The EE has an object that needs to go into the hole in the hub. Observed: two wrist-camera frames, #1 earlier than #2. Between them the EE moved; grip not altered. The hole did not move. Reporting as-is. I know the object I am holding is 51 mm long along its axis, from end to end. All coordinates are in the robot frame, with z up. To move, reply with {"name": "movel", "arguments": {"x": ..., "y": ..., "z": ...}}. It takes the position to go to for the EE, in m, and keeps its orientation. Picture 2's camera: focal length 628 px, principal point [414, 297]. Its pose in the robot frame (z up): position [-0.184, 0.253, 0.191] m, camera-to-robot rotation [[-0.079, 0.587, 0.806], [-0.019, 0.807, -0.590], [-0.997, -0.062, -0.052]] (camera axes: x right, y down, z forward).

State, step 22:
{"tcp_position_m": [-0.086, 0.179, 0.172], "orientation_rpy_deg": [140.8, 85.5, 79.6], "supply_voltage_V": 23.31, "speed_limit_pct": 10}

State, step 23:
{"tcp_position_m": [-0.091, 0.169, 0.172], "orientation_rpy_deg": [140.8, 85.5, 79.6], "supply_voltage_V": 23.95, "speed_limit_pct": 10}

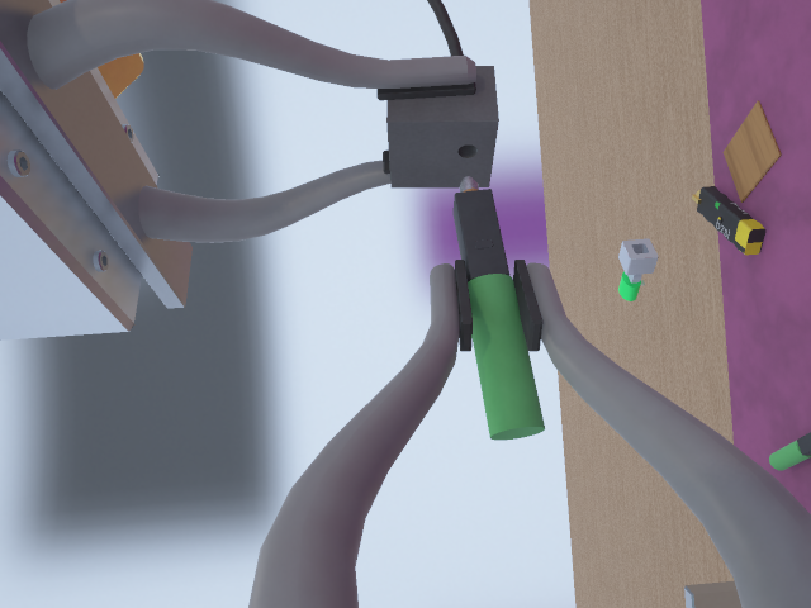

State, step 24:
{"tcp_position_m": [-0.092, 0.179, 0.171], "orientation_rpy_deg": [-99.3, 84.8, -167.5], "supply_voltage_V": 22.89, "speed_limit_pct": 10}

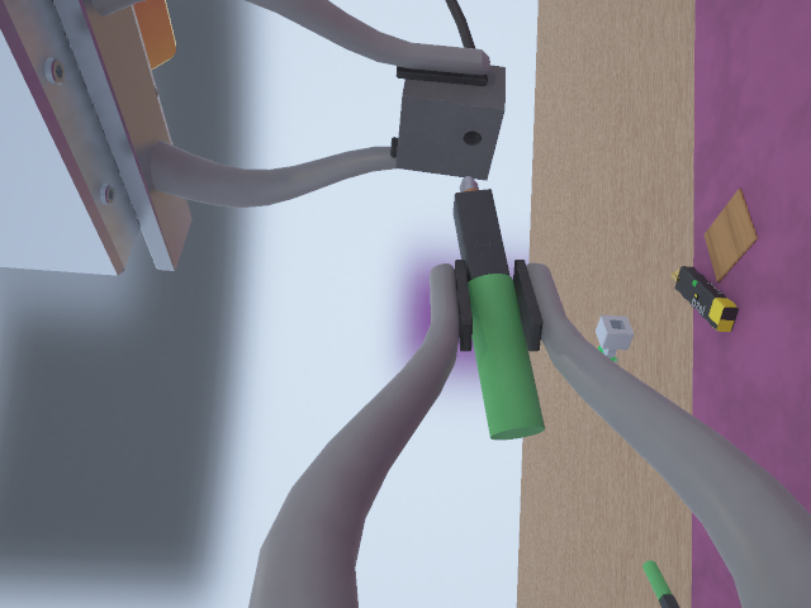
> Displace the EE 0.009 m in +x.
{"name": "movel", "arguments": {"x": -0.083, "y": 0.179, "z": 0.171}}
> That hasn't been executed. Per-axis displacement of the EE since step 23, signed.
[-0.001, 0.010, -0.001]
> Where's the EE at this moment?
[-0.092, 0.179, 0.171]
